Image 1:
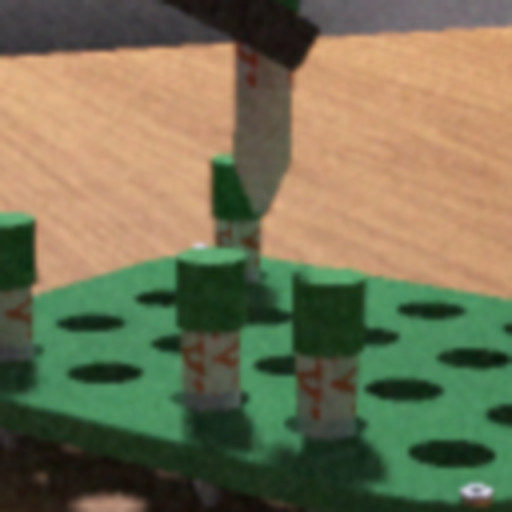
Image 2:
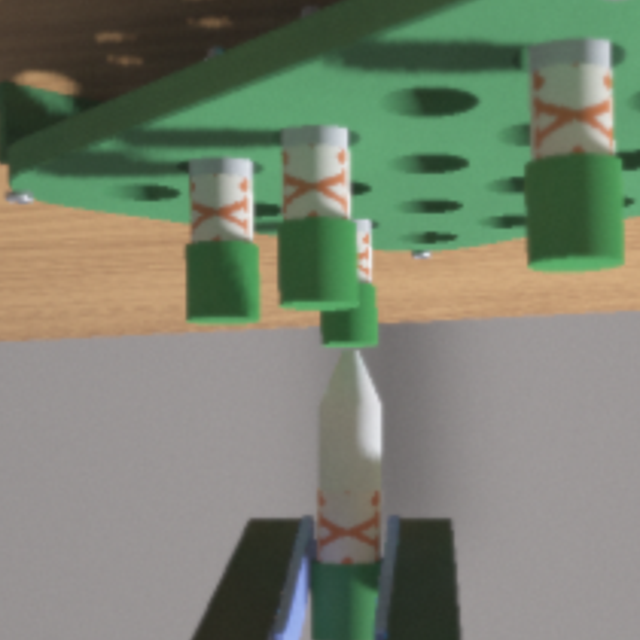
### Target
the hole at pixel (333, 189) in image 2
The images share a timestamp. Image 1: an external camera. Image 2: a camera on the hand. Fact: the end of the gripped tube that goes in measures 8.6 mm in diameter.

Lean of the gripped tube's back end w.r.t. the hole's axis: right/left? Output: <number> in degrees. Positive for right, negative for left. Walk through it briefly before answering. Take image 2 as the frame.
Tip at (350, 350)
30 mm back along its center line: (349, 572)
If it were straight, that would be at (356, 572)
The difference has a component of 6.9 px left
At about 7.45 px/mm, that's 6.9 / 7.45 = 0.9 mm
Its back end leans asin(0.9 / 30) = 2° that way, so its tip points right
So: -2

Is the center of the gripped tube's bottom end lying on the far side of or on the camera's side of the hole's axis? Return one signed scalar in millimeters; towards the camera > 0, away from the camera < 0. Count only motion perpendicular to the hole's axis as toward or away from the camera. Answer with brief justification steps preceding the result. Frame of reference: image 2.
Image 2: tip at (350, 350), hole at (333, 189)
Image 1: tip at (261, 212), hole at (404, 389)
Let g be the gap along the axis, d the offset away from image 2's camera, and s the offset to the right in image 2
s ≈ 1.9 mm
In image 2 it looks 21.7 mm out along the axis: 0.98 g + 0.22 d = 21.7
In image 1 it looks -21.8 mm across the axis (right is positive): 0.99 d - 0.16 s = -21.8
Solving: g = 27.0 mm, d = -21.7 mm
So: +21.7

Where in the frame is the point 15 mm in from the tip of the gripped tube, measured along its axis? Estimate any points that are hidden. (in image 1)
(262, 110)

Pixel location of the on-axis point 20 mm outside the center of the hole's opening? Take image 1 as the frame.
(409, 260)

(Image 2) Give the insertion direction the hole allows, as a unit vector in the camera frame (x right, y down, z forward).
[-0.03, -1.00, 0.04]

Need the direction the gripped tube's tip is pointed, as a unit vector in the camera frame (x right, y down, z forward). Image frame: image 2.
[0.00, -1.00, 0.04]

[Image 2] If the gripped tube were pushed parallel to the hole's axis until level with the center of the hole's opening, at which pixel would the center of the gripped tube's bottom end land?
(345, 153)

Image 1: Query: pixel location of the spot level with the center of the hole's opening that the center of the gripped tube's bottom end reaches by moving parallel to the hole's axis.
(259, 388)
